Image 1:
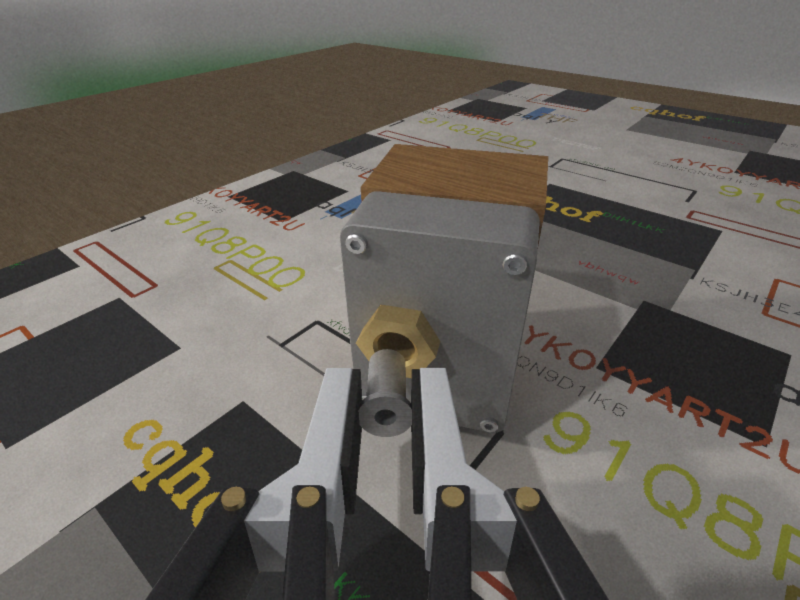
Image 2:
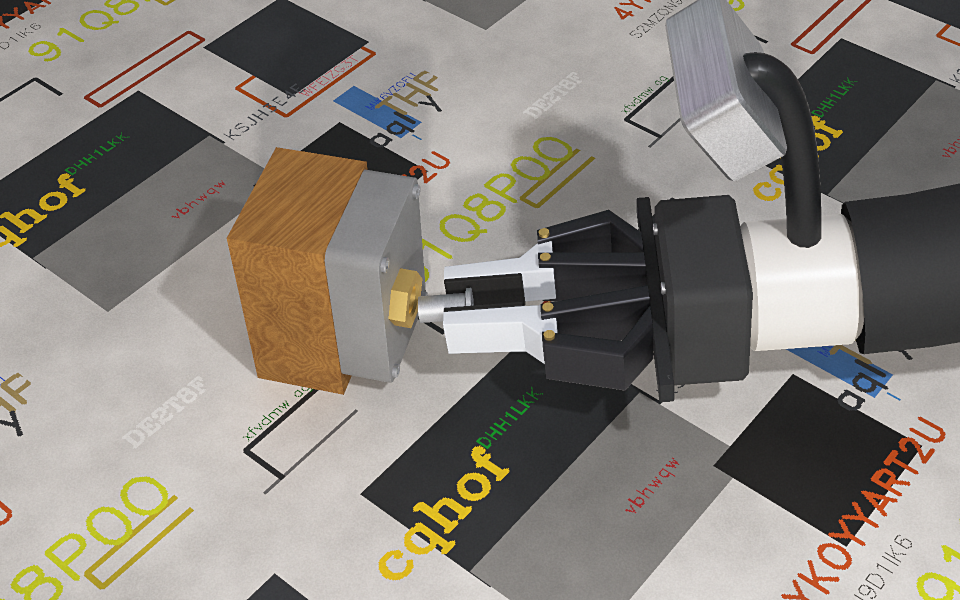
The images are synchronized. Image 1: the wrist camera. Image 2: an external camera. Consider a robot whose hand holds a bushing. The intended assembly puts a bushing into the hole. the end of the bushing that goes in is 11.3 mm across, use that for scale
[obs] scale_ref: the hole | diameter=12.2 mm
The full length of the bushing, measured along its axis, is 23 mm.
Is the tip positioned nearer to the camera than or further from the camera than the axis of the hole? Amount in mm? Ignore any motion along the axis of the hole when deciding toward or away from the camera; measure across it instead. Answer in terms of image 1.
3.9 mm further
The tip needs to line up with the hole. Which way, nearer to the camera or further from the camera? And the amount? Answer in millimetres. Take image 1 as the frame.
3.9 mm nearer
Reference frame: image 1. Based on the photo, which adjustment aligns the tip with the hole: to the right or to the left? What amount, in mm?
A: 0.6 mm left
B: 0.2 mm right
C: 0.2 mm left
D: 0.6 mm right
D
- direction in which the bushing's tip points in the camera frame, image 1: [0.00, -0.53, 0.85]
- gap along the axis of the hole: 2.9 mm
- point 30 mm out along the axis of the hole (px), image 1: (364, 426)
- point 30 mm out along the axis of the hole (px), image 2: (482, 312)
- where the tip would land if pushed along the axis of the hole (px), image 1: (389, 357)
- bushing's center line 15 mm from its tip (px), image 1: (386, 397)
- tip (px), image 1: (387, 363)
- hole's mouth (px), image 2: (413, 300)
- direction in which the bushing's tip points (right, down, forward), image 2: [-0.99, 0.08, 0.08]
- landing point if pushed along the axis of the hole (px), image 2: (413, 308)
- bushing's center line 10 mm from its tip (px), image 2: (443, 307)
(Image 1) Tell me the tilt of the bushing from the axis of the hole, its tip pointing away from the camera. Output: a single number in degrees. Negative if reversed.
9.3
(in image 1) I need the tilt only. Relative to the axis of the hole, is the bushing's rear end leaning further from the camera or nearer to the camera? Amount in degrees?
9.3 degrees nearer
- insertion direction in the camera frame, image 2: [-0.97, -0.17, 0.19]
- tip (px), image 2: (419, 309)
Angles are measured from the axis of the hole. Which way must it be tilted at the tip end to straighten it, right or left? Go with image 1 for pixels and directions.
right
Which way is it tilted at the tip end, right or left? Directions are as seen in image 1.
left
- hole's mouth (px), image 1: (395, 350)
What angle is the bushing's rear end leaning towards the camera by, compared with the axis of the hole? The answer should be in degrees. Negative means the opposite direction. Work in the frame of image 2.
-6.1
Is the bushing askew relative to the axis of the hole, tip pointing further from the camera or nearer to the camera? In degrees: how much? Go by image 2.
6.1 degrees nearer
